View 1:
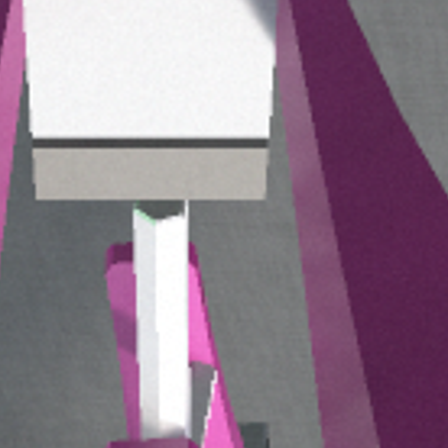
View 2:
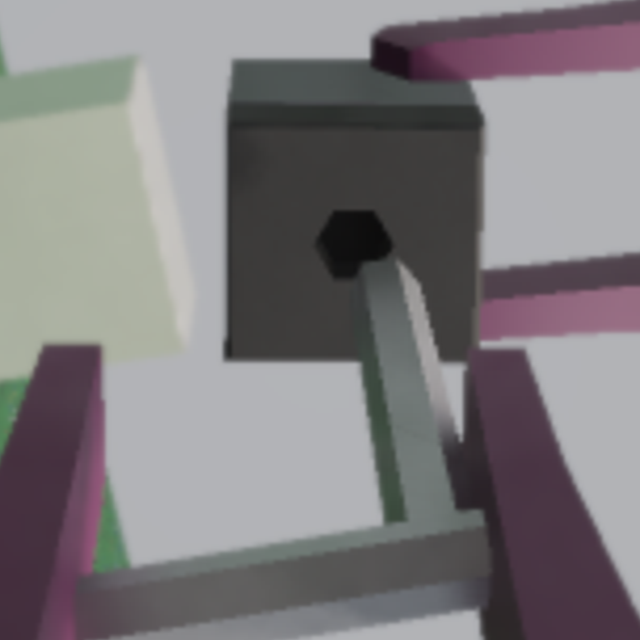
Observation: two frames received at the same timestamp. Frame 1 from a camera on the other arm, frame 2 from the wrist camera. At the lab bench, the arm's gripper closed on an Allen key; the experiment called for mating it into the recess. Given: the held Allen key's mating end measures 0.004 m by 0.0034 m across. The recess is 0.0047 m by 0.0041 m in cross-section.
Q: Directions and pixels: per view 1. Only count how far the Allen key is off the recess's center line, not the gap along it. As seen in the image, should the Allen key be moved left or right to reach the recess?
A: Left

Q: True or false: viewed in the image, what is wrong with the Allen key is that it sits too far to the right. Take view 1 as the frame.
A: True

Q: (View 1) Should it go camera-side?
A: No.
